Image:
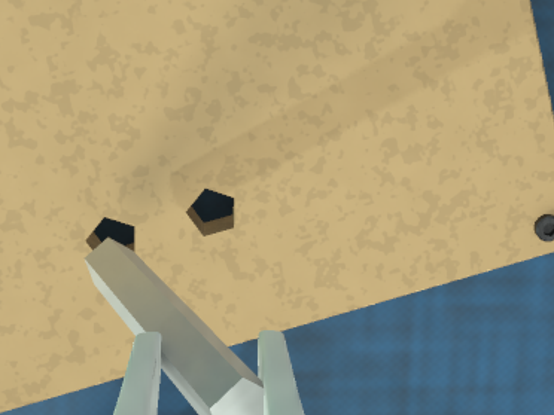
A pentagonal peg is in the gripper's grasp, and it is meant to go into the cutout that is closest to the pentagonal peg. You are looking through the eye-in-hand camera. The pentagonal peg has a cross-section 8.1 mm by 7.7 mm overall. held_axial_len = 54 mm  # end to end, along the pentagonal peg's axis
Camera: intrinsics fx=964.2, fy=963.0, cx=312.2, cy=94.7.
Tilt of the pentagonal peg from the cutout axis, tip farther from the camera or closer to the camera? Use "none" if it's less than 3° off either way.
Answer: farther
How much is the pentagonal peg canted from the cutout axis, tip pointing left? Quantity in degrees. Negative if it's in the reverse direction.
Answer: 21
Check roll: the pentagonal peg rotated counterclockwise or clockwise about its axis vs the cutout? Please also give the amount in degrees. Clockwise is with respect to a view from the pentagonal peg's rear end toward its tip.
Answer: 17° clockwise
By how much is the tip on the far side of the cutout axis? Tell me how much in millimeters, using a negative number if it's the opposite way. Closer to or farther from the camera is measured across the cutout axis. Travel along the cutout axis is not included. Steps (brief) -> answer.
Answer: Tip at [108, 262], cutout at [112, 241]
Gap along the axis ≈ 10.6 mm
Pushed straight in, it lands at [114, 237]
Its miss has a component of 4.0 px closer to the camera
Scale that way ≈ 5.38 px/mm
Offset = 4.0 / 5.38 = 0.7 mm
Answer: -0.7
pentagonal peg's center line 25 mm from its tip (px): [159, 319]
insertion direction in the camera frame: [-0.10, -0.23, 0.97]
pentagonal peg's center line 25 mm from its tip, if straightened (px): [90, 334]
